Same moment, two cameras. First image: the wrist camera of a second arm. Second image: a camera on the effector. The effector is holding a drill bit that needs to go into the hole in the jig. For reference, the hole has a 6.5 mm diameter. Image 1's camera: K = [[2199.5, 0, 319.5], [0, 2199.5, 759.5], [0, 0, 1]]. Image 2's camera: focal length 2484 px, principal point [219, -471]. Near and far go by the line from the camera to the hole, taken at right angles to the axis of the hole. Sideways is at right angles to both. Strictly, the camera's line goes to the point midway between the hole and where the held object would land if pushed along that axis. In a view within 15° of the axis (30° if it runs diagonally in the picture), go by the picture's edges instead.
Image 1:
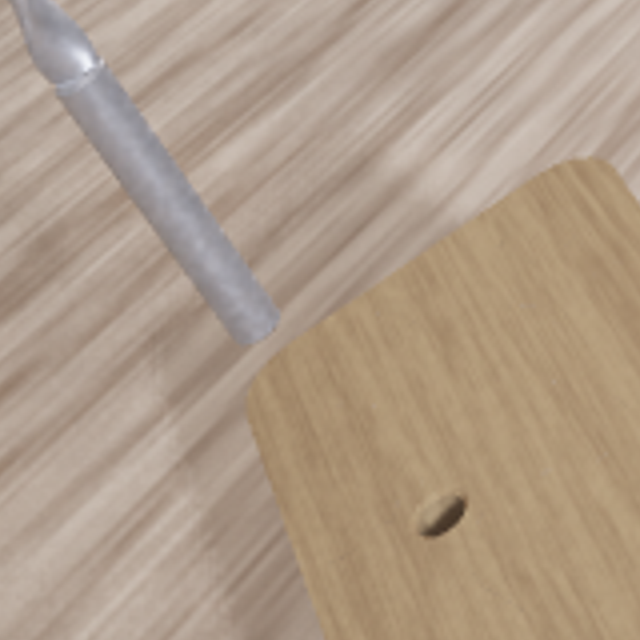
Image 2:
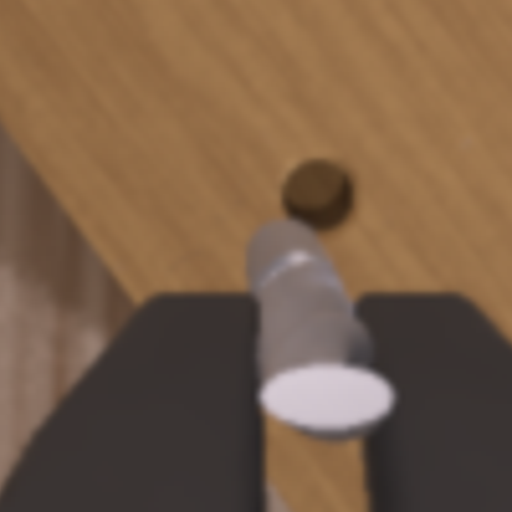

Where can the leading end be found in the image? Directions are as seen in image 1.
[259, 329]
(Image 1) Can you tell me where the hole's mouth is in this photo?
[438, 513]
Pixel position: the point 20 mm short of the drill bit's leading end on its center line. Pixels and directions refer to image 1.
[159, 188]
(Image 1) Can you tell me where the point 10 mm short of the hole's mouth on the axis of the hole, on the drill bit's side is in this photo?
[396, 458]
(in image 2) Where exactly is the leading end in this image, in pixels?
[284, 258]
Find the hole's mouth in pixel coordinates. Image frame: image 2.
[317, 197]
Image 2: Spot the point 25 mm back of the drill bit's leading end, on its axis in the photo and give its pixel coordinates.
[293, 288]
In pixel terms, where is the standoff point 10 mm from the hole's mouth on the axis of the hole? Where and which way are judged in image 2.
[322, 211]
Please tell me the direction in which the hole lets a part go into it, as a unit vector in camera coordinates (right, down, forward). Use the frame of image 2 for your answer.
[0.00, 0.15, 0.99]
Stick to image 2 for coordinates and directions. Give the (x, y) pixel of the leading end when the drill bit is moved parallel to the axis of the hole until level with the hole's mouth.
[274, 205]
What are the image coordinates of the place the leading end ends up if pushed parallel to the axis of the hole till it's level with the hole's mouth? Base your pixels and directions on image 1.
[410, 520]
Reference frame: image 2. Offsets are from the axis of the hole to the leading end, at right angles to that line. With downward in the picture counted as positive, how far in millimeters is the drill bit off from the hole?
+0.7 mm
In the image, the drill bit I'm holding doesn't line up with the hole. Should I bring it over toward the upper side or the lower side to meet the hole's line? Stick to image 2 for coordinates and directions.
upper
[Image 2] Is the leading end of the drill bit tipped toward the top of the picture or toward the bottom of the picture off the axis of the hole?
Down
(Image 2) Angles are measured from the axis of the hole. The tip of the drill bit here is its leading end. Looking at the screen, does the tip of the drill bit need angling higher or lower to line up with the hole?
Higher
